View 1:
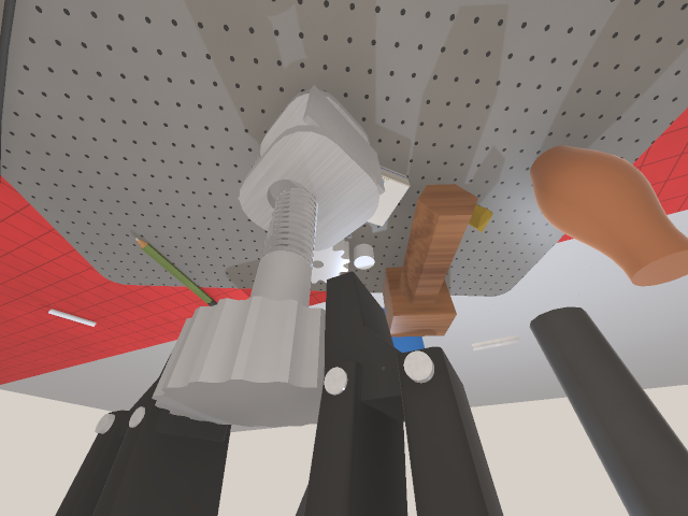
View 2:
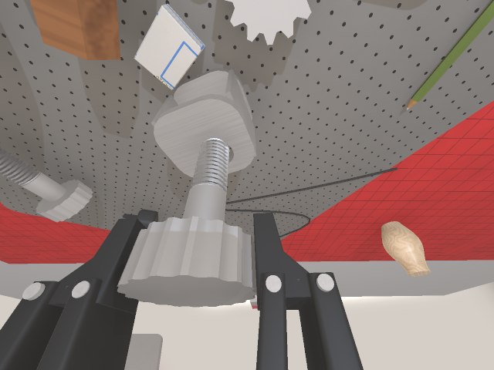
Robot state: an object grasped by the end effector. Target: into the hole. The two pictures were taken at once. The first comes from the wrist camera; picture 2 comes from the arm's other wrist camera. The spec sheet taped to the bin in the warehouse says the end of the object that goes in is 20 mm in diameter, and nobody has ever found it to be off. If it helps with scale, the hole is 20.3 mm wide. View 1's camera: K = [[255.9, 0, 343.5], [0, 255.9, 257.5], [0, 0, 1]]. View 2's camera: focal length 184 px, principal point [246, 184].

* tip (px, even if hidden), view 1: [297, 204]
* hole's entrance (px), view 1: [289, 198]
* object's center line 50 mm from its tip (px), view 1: [282, 290]
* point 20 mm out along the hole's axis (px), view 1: [282, 226]
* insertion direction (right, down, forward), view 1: [-0.01, -0.74, 0.67]
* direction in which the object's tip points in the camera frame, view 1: [-0.01, -0.74, 0.67]
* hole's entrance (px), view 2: [219, 154]
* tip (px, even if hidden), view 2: [215, 149]
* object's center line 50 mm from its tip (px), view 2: [205, 210]
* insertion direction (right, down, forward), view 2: [-0.01, -0.74, 0.67]
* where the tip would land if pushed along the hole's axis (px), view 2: [215, 149]
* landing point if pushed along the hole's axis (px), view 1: [297, 204]
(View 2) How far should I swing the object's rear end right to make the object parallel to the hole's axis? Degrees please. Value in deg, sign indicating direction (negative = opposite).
0
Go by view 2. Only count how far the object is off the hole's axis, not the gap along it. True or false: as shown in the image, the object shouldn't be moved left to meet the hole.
True
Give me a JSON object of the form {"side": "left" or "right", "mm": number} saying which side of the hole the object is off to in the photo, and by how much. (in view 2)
{"side": "left", "mm": 3}
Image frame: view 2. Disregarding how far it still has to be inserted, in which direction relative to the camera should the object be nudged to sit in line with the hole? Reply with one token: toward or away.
away
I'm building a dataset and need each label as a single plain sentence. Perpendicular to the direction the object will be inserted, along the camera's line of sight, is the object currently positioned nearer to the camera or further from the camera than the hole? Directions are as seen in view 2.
It is positioned nearer to the camera.
